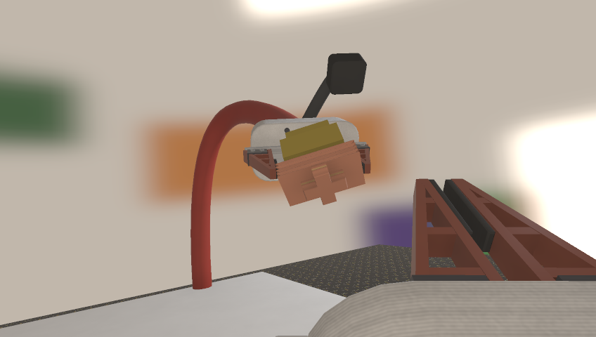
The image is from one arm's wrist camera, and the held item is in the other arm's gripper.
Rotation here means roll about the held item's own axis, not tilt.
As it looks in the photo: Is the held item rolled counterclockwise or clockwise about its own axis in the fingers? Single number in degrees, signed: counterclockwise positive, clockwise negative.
17
